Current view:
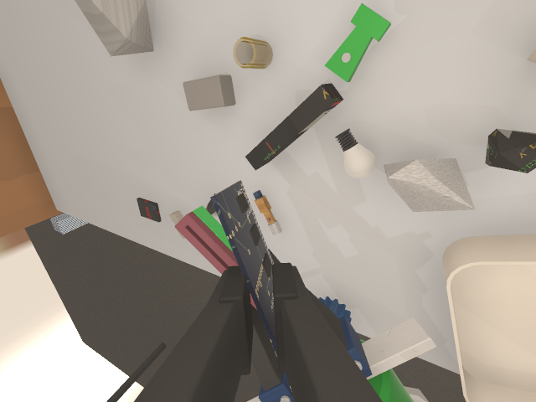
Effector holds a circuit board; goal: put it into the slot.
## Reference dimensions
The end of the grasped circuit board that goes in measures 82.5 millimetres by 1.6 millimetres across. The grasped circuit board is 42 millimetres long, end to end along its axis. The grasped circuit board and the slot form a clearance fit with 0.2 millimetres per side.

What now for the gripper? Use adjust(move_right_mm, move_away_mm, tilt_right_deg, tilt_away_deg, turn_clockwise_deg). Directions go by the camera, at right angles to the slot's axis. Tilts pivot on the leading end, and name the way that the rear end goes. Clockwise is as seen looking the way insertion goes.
adjust(-11.7, 19.7, 0, -1, -23)
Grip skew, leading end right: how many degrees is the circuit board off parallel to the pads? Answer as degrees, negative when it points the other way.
5
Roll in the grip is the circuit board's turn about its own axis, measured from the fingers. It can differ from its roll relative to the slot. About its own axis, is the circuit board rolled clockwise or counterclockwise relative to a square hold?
Counterclockwise
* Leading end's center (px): (271, 261)
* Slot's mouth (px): (241, 282)
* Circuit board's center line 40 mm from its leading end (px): (263, 313)
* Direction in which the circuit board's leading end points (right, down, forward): [0.08, -0.19, 0.98]
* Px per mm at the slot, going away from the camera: 1.7
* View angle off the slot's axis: 29 deg
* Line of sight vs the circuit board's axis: 25 deg
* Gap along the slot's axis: 9.2 mm
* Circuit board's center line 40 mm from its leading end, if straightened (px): (264, 312)
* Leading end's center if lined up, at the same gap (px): (238, 291)
